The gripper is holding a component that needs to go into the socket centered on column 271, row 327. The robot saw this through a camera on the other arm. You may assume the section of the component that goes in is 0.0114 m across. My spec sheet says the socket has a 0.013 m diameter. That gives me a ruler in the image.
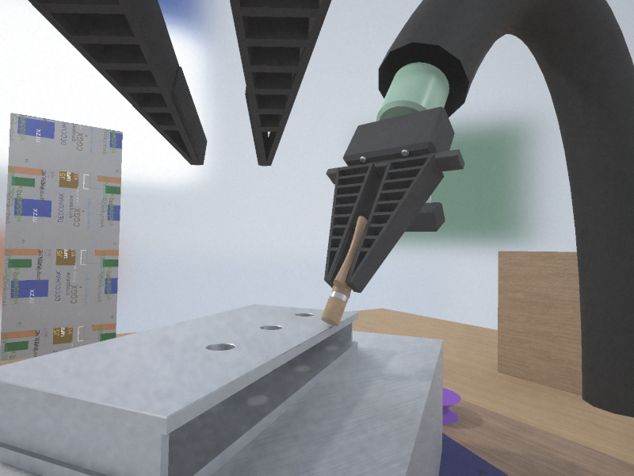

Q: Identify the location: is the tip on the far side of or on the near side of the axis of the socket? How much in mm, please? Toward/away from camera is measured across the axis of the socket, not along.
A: Unclear from this view: probably between 1.0 mm to the far side and 12.0 mm to the far side. A closer look or another angle would help.

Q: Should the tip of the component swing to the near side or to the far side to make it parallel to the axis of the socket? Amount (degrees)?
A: far side, 25°

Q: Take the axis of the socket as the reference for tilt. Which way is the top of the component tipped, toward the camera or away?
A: away

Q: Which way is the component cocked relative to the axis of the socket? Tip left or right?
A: left

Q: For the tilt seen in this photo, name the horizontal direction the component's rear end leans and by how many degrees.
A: Right, 21°
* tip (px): (329, 321)
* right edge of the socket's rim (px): (282, 327)
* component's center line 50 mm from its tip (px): (356, 250)
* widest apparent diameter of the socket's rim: 22 px
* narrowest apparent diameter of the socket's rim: 4 px
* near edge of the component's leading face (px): (331, 320)
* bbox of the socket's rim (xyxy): [260, 325, 282, 329]
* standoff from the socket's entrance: 3.0 mm
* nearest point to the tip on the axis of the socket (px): (271, 322)
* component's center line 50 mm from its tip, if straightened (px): (331, 237)
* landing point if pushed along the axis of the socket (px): (329, 327)
